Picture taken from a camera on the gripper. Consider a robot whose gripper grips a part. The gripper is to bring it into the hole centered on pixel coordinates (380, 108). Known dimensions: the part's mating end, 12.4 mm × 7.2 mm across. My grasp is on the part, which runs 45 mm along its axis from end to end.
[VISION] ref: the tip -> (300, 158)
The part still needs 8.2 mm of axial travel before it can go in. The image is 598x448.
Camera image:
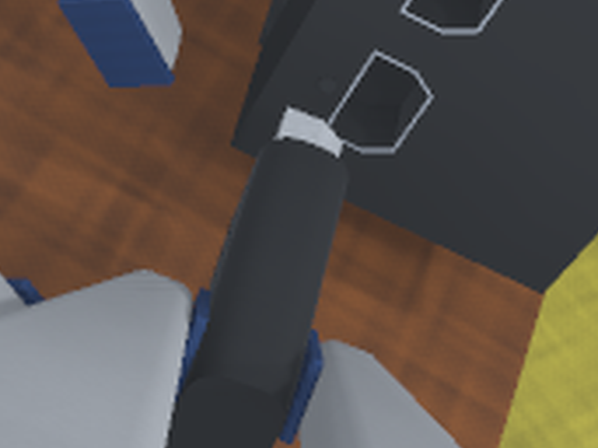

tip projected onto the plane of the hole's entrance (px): (312, 113)
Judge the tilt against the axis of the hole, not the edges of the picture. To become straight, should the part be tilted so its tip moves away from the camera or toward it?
It should be tilted so its tip moves toward the camera.
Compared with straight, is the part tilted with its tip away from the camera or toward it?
It's tilted with its tip away from the camera.
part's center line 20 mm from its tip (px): (267, 271)
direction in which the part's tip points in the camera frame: [0.20, -0.68, 0.71]
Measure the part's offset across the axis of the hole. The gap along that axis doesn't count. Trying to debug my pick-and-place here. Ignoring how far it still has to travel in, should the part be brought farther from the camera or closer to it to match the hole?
Closer
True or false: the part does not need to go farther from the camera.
True
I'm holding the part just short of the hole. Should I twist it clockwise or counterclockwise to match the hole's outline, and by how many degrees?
Clockwise, 7 degrees.
